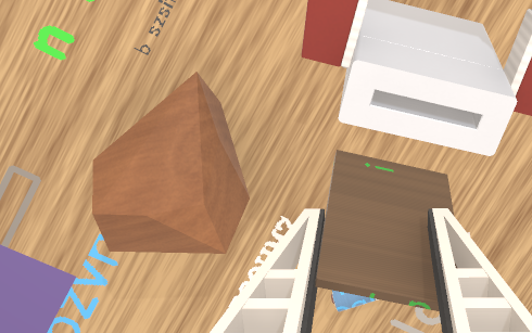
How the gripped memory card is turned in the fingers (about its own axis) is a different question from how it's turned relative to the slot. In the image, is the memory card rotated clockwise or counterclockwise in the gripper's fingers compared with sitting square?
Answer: clockwise
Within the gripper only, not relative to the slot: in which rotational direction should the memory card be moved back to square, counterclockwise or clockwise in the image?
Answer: Counterclockwise
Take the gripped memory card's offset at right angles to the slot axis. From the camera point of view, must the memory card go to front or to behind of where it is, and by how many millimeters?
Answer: To front, 4 mm
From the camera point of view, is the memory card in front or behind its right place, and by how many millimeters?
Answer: Behind, 4 mm
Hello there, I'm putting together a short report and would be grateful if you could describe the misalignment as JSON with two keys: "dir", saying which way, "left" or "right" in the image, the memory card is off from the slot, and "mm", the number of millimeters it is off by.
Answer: {"dir": "left", "mm": 9}
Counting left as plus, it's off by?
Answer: 9 mm
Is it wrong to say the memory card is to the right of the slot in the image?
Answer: Yes
